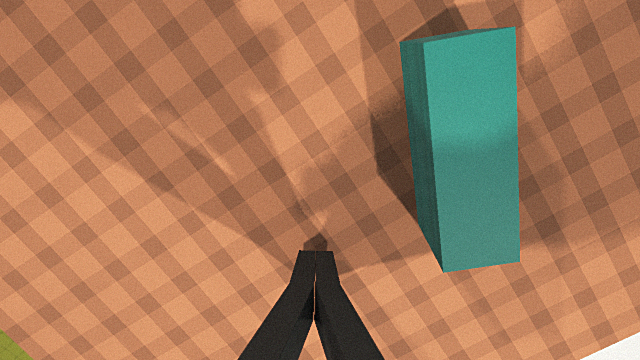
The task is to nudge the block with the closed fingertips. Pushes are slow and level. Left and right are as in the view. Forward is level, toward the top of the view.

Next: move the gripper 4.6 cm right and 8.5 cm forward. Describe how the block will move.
It slides, and turns clockwise by about 25° (seen from above).

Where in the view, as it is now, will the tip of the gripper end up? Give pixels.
(458, 33)

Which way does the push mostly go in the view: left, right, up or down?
up
